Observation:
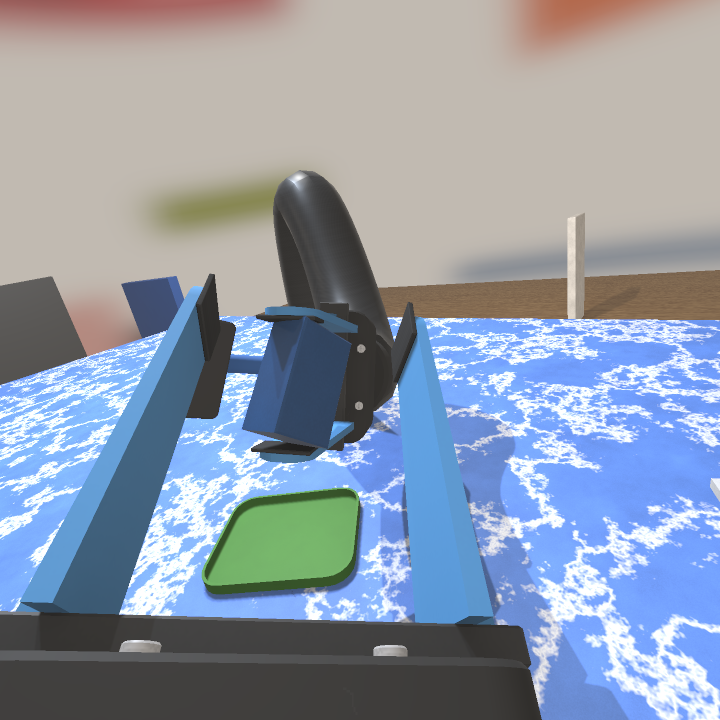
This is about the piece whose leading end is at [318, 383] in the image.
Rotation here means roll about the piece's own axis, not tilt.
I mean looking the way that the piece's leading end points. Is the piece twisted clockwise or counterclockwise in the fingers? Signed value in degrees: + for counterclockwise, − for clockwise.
20.0
